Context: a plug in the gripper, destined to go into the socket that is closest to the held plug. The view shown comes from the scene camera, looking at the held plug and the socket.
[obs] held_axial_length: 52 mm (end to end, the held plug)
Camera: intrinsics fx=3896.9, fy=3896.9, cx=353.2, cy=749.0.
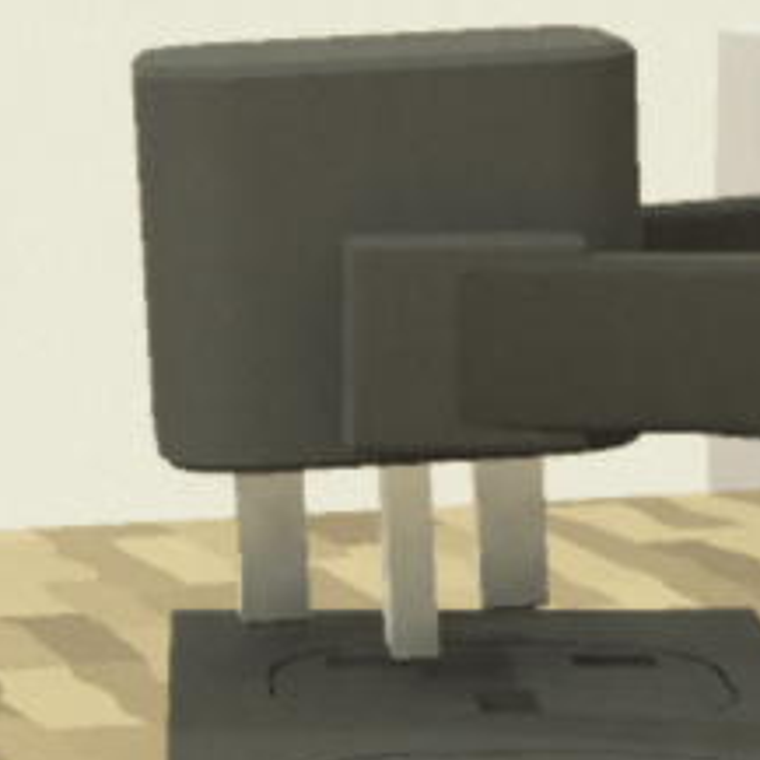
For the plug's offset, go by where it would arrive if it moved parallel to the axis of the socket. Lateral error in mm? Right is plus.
-9 mm

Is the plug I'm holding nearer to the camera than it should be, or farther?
It's farther than it should be.

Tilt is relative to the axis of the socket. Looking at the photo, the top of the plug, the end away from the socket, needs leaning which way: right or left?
right

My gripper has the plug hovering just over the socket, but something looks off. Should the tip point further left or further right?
Further left.
